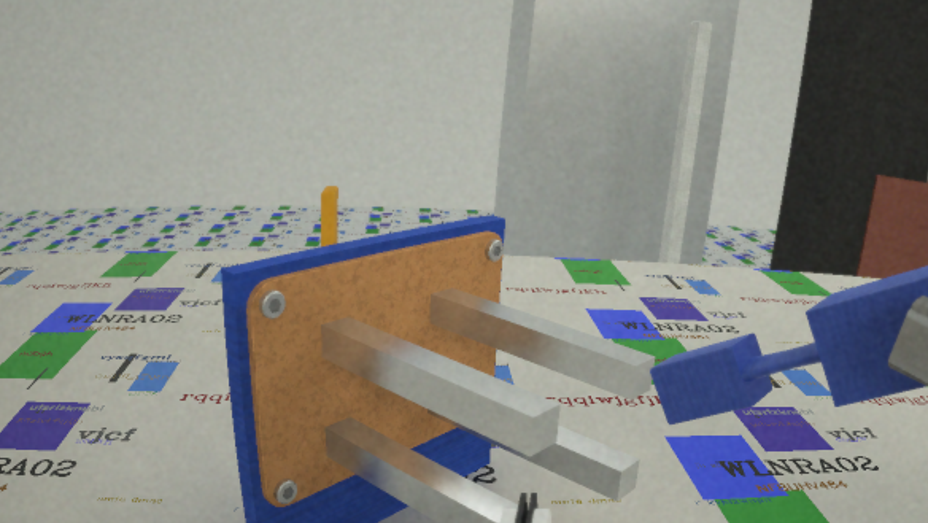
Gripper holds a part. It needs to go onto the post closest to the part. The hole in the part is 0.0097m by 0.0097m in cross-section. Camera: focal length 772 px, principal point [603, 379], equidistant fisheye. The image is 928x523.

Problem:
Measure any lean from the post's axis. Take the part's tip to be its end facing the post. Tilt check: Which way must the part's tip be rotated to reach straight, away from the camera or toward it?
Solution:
The tip must be rotated 12° toward the camera.

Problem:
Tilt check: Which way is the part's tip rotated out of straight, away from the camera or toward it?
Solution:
The tip is rotated 12° away from the camera.

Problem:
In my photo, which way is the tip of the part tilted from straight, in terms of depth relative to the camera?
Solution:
Away from the camera

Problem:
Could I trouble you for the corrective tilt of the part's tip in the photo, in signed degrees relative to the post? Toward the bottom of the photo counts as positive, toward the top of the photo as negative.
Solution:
-29°
